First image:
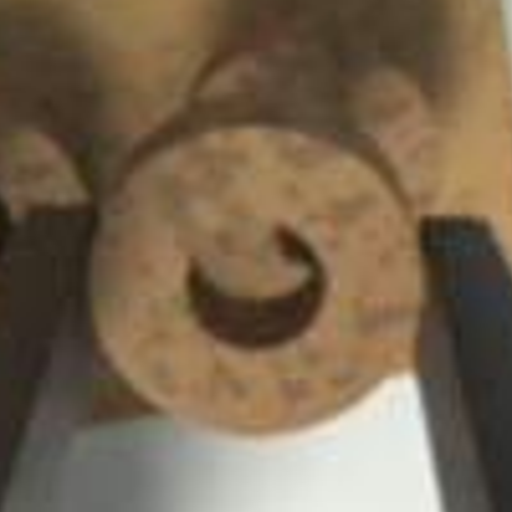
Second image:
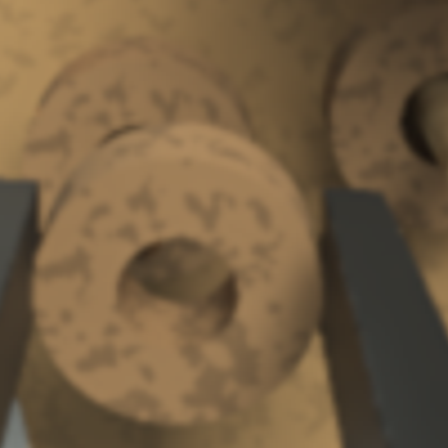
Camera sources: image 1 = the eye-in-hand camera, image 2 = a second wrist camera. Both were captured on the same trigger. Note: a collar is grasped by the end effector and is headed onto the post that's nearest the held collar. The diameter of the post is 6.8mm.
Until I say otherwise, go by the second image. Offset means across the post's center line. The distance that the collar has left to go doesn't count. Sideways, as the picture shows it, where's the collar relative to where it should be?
Too far right
